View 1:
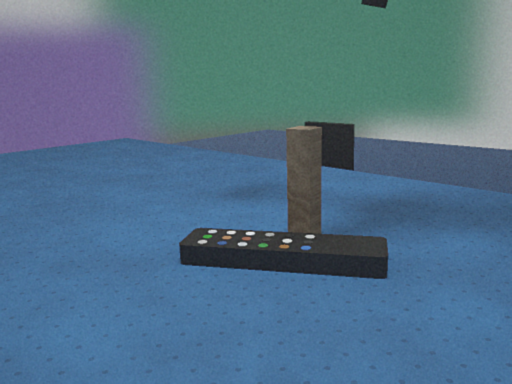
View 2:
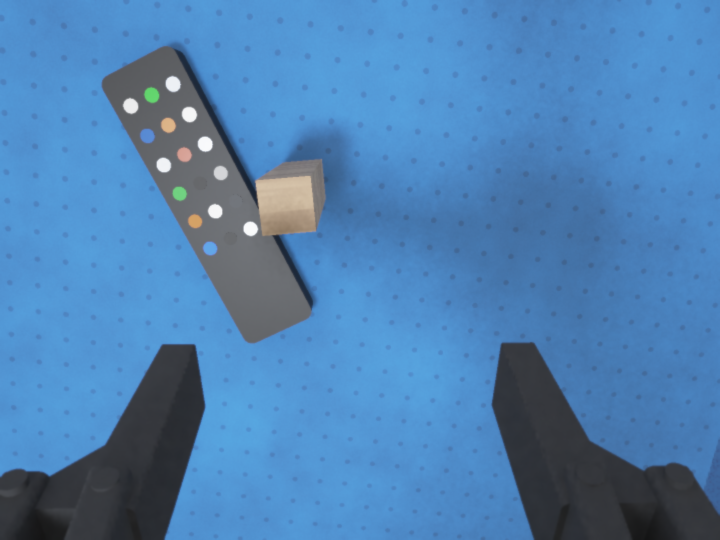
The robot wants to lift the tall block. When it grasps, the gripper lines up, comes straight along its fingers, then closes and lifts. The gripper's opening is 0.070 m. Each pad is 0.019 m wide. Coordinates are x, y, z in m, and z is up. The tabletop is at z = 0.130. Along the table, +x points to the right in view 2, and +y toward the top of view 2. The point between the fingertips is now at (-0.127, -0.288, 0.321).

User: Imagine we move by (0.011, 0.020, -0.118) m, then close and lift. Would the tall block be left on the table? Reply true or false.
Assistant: true
